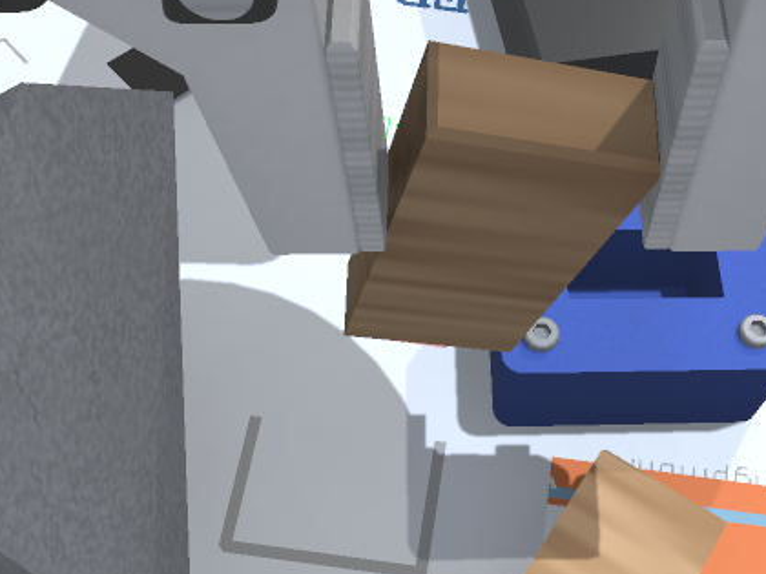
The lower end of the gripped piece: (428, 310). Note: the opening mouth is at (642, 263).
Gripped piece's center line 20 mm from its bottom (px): (472, 234)
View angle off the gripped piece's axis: 26 degrees
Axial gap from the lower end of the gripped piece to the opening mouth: 17 mm
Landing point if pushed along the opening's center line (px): (427, 371)

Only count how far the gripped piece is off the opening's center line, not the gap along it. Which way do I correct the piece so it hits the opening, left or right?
right

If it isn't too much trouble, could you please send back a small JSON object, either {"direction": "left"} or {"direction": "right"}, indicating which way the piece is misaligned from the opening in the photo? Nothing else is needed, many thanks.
{"direction": "left"}

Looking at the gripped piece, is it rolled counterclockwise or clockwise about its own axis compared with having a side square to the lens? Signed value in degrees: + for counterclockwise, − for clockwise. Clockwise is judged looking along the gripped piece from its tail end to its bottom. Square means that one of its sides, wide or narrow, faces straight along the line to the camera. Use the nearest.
+27

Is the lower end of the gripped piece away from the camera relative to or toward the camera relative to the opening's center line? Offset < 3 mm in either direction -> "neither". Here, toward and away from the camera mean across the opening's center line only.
Toward

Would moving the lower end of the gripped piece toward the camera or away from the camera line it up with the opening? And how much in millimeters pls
Away, 24 mm

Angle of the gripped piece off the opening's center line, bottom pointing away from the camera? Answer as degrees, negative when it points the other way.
+2

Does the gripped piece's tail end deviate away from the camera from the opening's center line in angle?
No

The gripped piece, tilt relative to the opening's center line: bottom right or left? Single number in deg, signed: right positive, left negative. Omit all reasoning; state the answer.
-14

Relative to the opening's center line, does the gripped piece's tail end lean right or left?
Right
